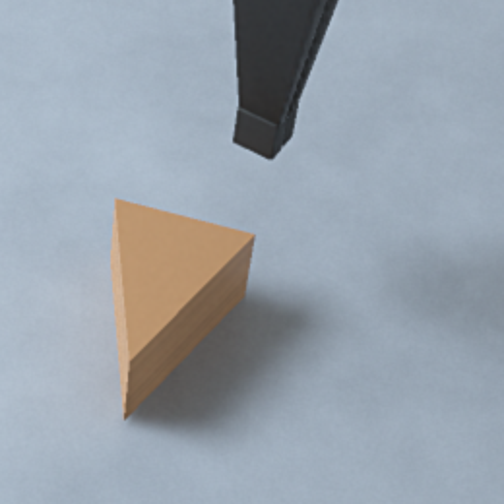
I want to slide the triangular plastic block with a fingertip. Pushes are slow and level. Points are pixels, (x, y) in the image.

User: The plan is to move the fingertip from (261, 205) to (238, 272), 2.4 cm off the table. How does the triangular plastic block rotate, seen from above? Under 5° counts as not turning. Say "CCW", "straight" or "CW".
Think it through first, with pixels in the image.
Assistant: In the image, it goes mostly down.
The center of mass is at (163, 293). Projected to the push's height, it's at (166, 272).
The push's line passes right of the center of mass.
Pushing down, right of the center of mass, turns it clockwise.
Answer: CW
